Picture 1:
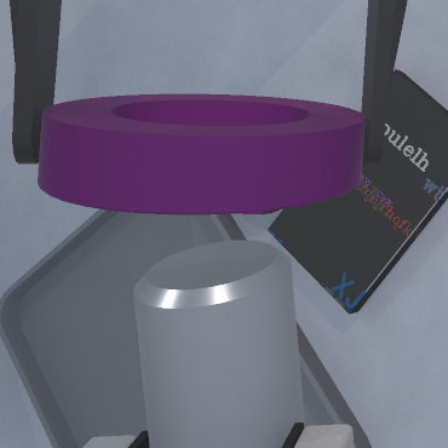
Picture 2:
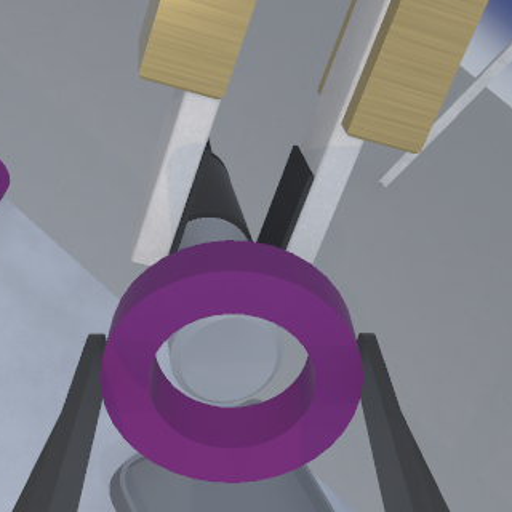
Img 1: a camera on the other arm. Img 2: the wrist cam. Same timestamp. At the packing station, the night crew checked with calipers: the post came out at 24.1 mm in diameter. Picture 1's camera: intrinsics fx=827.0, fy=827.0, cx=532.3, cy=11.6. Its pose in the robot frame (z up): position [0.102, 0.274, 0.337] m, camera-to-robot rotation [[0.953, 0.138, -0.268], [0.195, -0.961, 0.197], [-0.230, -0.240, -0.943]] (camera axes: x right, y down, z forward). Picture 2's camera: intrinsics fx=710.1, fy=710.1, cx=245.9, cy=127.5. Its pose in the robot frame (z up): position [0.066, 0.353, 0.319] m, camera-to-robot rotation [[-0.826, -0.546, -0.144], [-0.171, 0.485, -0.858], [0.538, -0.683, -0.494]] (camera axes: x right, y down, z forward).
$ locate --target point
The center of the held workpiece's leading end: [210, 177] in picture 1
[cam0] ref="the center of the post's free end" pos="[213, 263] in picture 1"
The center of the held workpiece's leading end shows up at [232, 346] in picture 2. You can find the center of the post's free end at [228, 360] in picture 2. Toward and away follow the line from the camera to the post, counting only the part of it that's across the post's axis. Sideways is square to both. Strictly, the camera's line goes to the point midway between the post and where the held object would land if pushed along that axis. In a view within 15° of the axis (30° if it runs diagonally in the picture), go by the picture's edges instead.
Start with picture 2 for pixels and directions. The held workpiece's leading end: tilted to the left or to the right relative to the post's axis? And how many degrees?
9 deg right
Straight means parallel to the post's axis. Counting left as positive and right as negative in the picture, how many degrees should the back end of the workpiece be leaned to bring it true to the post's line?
-9°
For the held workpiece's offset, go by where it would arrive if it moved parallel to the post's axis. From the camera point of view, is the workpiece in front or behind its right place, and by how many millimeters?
In front, 16.5 mm
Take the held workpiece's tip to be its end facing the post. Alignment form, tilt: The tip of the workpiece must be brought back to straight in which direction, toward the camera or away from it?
The tip must be brought back 2° away from the camera.
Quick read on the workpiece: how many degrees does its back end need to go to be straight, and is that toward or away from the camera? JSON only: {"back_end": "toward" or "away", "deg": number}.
{"back_end": "toward", "deg": 2}
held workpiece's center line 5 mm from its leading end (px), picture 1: [212, 142]
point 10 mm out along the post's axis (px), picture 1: [208, 203]
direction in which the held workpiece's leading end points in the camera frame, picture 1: [-0.07, 1.00, 0.00]
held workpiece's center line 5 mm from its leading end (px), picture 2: [232, 365]
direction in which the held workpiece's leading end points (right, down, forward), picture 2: [-0.02, -0.36, 0.93]
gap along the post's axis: 18.5 mm
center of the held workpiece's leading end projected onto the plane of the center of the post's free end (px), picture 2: [218, 290]
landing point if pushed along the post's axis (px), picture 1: [221, 301]
